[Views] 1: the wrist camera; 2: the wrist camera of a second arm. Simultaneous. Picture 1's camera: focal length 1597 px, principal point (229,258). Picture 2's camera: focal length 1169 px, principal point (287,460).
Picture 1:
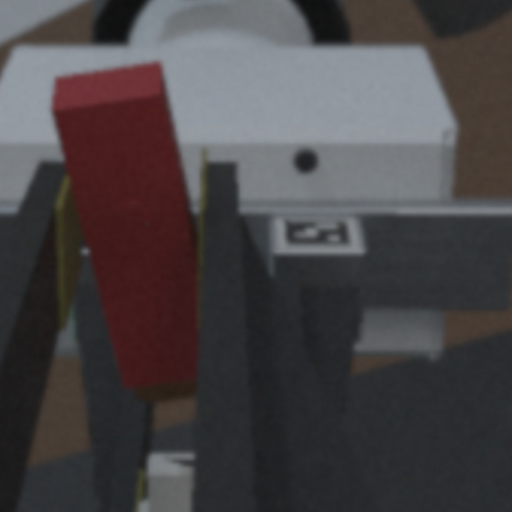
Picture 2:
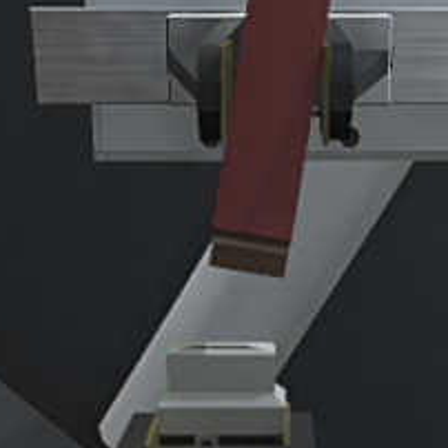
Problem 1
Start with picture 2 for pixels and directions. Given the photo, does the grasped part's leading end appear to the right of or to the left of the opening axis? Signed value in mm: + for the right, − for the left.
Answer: 4.0

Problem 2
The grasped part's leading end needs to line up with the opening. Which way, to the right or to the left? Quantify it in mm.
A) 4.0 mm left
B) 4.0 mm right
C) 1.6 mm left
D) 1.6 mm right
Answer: A

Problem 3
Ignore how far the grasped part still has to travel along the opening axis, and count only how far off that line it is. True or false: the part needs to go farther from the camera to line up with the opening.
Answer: False

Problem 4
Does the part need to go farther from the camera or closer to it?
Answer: Closer to the camera, by 2.9 mm.

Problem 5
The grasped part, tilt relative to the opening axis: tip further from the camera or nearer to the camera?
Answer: Nearer

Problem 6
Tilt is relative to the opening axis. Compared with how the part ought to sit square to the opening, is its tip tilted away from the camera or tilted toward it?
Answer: Toward it

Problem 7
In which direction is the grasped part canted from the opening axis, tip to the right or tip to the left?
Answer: Left

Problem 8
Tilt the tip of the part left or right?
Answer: Right

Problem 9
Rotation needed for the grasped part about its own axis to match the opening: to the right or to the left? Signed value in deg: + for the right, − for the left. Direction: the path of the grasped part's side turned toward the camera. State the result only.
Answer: 0
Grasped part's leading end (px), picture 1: (180,396)
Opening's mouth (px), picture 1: (212,462)
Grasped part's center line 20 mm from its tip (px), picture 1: (150,268)
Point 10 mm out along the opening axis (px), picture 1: (211,391)
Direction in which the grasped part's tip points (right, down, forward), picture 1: [0.16, 0.79, 0.59]
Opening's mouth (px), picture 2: (221,347)
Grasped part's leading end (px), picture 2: (246,272)
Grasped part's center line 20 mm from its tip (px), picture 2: (267,138)
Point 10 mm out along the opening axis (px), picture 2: (219,282)
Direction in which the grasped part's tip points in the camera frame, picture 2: [-0.16, 0.98, 0.09]
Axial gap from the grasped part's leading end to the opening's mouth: 10.8 mm
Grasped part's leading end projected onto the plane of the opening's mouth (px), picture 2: (247,341)
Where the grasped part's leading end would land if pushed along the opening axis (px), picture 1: (181,473)

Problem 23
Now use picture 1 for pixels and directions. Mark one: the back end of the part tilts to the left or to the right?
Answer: left
